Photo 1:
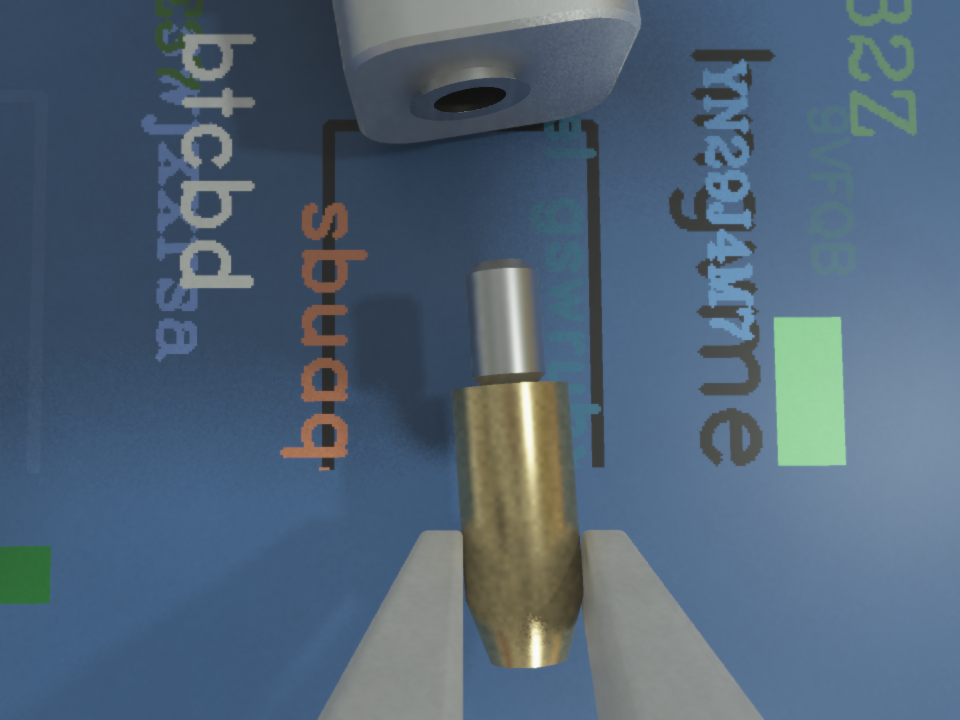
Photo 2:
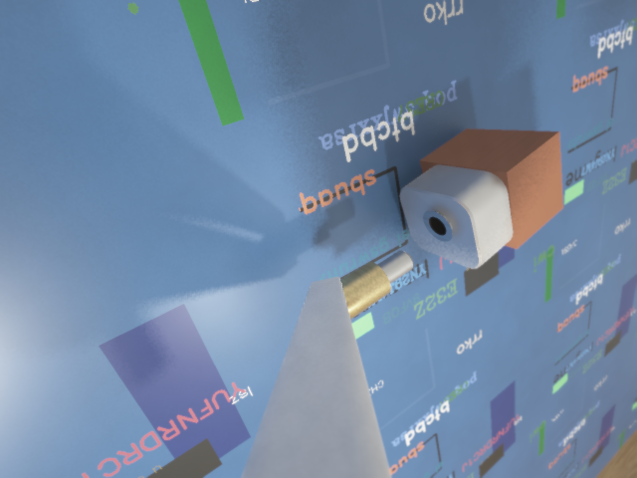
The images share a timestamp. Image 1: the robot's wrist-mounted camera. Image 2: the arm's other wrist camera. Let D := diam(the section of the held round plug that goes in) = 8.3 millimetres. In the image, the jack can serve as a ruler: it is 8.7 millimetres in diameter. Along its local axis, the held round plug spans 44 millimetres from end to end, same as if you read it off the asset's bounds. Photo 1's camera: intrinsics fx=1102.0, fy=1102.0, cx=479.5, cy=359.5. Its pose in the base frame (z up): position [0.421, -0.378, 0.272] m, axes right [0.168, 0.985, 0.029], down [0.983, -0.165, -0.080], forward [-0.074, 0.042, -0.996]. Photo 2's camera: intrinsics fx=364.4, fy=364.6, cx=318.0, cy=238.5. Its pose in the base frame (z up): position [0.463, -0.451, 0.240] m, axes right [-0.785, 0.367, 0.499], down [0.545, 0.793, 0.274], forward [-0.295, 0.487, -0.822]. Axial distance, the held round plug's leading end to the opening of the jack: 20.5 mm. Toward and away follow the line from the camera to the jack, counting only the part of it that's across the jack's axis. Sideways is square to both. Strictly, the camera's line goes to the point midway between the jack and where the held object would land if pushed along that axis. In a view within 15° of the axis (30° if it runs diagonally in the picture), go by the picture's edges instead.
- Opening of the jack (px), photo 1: [469, 99]
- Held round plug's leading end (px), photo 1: [501, 263]
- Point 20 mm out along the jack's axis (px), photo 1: [498, 265]
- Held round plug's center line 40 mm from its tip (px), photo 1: [526, 621]
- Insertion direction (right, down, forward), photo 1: [-0.17, -0.98, 0.07]
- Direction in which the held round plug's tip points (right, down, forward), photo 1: [-0.07, -0.99, 0.08]
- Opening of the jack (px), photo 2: [437, 226]
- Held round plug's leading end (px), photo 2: [407, 258]
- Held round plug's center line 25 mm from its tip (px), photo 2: [353, 293]
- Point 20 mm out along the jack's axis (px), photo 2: [400, 254]
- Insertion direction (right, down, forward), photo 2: [0.79, -0.54, 0.29]
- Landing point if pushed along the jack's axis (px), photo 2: [445, 228]
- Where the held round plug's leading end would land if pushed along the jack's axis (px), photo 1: [470, 88]

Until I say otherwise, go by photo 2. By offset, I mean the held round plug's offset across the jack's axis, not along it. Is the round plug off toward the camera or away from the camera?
toward the camera

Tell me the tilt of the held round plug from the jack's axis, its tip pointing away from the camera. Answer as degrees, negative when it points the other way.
4

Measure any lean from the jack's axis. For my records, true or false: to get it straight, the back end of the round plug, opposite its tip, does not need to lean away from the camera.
False

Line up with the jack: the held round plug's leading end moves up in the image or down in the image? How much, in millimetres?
Up, 2.6 mm

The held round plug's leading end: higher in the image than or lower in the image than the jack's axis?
Lower

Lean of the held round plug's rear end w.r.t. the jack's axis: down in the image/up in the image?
Up

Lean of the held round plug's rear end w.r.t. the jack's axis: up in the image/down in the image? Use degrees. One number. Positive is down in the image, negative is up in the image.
-4
